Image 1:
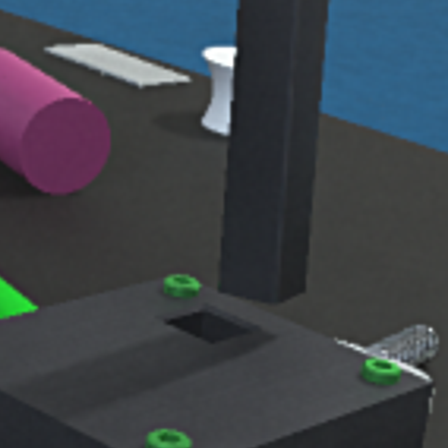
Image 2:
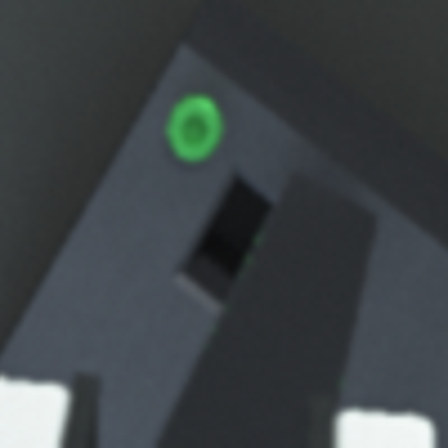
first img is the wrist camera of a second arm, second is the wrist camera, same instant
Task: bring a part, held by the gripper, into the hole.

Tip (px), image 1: (261, 291)
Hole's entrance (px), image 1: (208, 322)
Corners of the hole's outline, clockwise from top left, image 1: (159, 317), (204, 305), (256, 327), (211, 340)
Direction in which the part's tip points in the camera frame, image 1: [-0.05, 0.97, 0.25]
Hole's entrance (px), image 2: (250, 259)
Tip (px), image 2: (317, 246)
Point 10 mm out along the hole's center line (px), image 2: (244, 292)
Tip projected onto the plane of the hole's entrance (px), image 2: (317, 230)
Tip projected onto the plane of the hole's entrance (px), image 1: (256, 325)

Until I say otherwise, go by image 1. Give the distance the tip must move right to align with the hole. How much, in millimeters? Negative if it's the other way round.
-7.2

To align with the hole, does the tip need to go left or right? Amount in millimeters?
Left, 7.2 mm

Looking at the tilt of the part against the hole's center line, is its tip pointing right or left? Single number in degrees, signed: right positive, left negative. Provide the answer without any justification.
4

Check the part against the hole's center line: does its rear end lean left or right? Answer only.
Left

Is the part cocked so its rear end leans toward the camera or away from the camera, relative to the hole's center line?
Away

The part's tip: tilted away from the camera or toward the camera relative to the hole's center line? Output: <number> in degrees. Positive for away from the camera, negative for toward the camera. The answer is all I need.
-3

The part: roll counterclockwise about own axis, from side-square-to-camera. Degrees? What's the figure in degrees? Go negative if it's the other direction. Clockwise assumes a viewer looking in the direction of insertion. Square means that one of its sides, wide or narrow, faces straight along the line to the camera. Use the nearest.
-27

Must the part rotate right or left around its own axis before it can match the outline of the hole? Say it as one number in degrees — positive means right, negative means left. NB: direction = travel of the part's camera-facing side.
-11

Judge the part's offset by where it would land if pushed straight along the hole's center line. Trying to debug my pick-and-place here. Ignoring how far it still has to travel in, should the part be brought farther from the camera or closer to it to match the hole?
Closer

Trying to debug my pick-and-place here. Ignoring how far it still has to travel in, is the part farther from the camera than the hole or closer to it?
Farther

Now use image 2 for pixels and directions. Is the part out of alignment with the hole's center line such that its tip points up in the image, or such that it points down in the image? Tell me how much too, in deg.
Down, 3 degrees

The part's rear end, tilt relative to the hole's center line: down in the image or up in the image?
Up
